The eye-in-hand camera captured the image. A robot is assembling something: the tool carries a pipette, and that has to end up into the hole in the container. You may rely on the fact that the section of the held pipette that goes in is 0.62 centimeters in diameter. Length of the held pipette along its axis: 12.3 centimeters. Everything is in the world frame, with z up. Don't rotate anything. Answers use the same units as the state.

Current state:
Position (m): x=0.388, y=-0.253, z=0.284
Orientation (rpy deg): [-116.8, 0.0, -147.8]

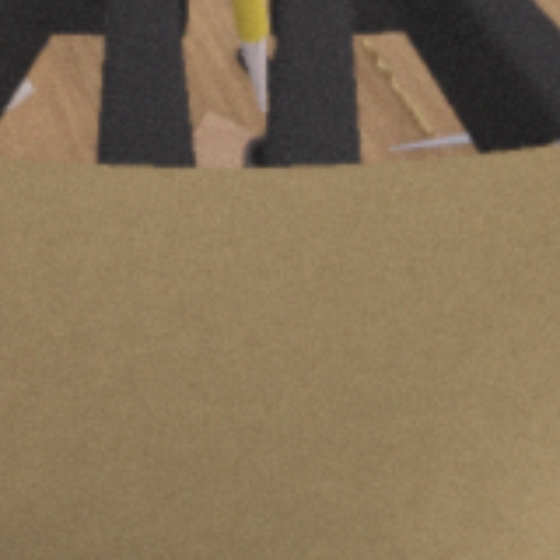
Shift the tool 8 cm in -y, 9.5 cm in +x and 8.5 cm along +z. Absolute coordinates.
x=0.483, y=-0.333, z=0.369
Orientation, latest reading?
[-116.8, 0.0, -147.8]
